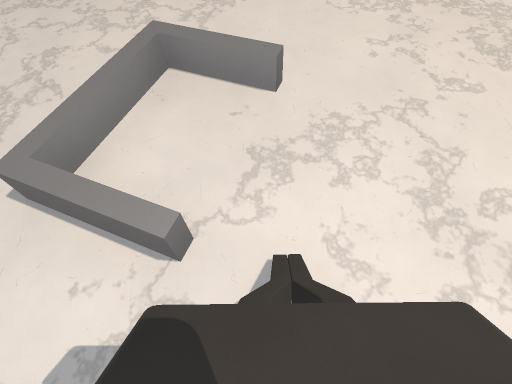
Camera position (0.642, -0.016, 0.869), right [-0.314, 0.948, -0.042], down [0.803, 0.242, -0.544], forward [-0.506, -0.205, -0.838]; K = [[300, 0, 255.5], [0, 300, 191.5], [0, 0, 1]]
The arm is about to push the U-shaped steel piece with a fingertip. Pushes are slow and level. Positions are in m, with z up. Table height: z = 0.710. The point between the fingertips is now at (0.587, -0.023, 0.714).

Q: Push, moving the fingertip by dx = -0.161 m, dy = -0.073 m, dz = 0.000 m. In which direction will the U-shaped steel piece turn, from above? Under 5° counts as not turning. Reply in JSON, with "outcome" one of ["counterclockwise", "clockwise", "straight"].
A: {"outcome": "counterclockwise"}

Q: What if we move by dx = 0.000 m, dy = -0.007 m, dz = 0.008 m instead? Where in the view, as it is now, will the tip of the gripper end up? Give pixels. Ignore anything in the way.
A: (274, 255)
